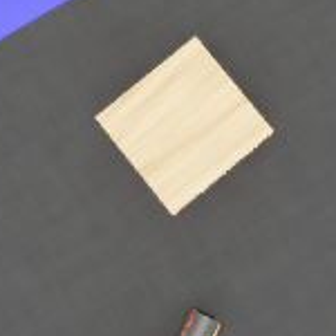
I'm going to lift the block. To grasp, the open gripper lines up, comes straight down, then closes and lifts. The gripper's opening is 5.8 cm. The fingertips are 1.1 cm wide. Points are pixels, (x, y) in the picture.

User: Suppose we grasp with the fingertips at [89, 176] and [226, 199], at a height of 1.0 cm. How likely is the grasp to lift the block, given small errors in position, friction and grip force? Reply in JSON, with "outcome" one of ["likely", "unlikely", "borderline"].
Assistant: {"outcome": "unlikely"}
